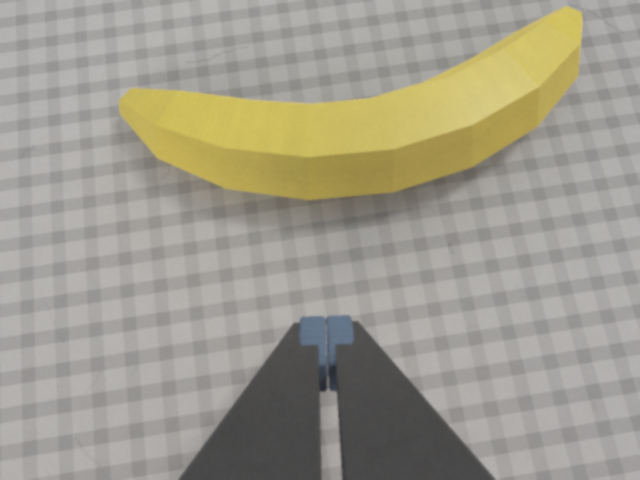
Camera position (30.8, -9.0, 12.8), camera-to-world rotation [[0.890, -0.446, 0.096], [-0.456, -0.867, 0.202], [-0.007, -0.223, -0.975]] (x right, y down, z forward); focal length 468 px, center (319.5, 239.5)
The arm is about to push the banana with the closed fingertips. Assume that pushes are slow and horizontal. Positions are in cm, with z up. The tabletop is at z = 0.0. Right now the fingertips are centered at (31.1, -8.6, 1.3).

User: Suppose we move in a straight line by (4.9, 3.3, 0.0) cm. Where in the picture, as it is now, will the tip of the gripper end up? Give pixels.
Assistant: (434, 131)

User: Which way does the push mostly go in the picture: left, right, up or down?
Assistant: up

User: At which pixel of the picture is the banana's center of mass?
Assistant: (373, 120)

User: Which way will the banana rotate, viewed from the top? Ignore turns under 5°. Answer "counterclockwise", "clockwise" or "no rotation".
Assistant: counterclockwise

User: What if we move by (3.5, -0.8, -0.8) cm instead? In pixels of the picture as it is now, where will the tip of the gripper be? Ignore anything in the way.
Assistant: (459, 295)

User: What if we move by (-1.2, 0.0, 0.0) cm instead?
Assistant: (280, 352)
